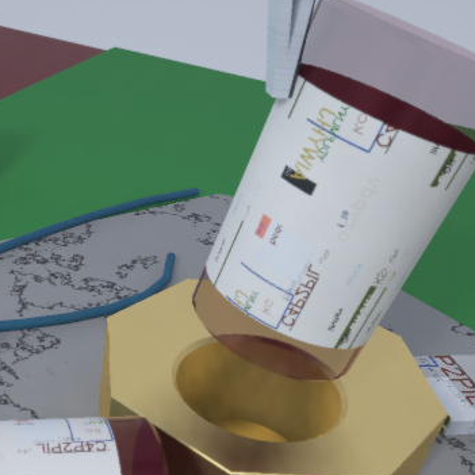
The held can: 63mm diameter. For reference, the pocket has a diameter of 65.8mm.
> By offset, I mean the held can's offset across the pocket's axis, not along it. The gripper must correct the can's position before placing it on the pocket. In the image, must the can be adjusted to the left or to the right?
To the right
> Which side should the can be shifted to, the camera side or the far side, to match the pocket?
The far side, 2.6 mm.
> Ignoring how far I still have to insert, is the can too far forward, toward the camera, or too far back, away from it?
It's too far forward.
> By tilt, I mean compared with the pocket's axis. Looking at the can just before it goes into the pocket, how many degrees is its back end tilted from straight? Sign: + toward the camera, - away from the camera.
-6°
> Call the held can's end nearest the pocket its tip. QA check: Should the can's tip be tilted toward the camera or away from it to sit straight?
The tip should be tilted 6° away from the camera.
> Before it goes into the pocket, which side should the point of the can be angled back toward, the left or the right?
It should be angled back toward the right.
